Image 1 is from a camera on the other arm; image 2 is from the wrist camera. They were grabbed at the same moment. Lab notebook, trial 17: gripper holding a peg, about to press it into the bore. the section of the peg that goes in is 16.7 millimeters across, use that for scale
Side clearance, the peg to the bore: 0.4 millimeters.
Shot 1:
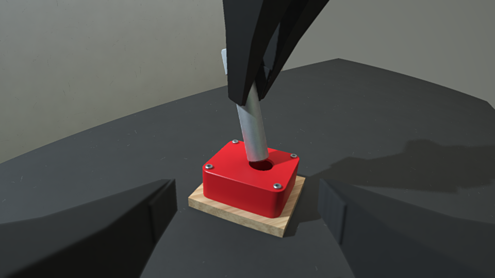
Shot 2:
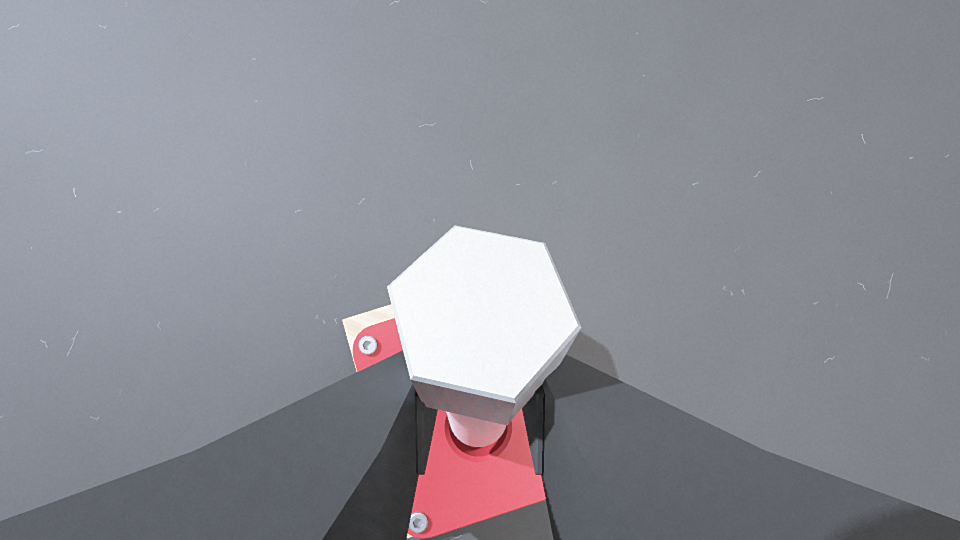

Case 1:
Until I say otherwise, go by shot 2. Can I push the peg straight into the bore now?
Not yet. Swing the peg's back end 19.7 deg toward the bottom of the picture, pivoting on its tip. Shift the peg 3.2 mm toward the bottom of the picture. Then slide it straight in.
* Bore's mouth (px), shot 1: [261, 163]
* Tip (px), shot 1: [258, 159]
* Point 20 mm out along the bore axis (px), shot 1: [264, 140]
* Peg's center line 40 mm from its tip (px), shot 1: [248, 108]
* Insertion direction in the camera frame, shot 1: [-0.07, 0.90, 0.44]
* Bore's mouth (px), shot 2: [478, 427]
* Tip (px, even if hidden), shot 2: [478, 417]
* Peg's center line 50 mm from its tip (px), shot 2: [479, 373]
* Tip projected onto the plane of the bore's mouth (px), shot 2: [478, 415]
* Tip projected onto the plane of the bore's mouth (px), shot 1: [258, 162]
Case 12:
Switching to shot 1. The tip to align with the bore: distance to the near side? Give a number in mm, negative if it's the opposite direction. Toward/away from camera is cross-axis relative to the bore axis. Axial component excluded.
+1.8
